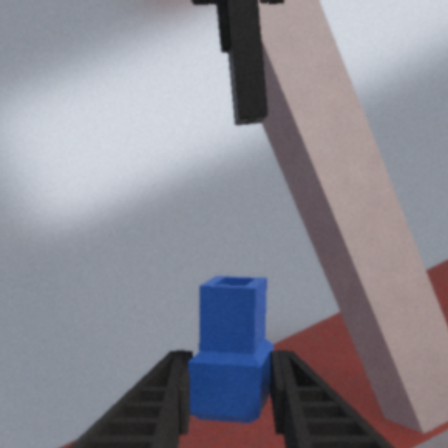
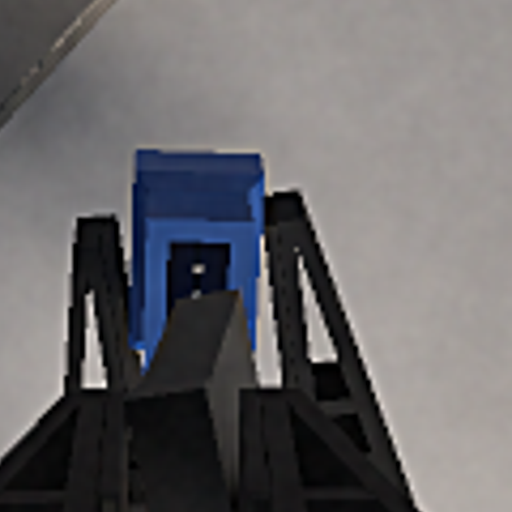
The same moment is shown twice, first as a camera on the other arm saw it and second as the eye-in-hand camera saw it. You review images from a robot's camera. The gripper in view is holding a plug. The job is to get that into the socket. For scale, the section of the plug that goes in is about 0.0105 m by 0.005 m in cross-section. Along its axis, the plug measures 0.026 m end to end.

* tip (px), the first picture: (250, 121)
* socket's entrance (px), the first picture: (235, 281)
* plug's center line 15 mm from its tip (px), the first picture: (242, 28)
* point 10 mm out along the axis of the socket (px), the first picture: (236, 224)
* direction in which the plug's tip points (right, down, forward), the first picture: [0.10, 0.97, 0.24]
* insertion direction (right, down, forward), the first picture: [-0.02, 0.97, 0.25]
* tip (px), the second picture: (222, 356)
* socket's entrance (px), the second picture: (196, 300)
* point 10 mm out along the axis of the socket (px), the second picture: (198, 333)
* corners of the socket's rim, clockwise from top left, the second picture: (168, 240), (230, 243), (224, 359), (164, 357)
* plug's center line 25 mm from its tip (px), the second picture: (184, 474)
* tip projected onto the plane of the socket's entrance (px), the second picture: (215, 262)
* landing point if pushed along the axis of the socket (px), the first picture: (246, 279)

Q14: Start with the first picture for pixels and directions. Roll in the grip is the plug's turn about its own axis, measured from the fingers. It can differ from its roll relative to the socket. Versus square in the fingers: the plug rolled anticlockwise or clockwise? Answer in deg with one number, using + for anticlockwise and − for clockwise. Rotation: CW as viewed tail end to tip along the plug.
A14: 11

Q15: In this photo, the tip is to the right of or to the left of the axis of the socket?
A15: right

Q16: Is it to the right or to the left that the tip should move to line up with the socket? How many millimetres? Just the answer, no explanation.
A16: left, 2.1 mm

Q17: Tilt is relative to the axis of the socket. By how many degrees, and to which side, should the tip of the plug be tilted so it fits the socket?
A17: 7° to the left

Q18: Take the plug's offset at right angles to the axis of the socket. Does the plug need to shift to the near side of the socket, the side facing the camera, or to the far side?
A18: near

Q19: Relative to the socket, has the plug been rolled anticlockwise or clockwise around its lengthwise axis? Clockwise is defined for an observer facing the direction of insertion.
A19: anticlockwise

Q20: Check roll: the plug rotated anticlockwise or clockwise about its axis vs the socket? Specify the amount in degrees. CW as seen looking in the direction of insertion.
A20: anticlockwise, 14°

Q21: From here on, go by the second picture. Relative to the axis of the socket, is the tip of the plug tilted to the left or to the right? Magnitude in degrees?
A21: right, 7°
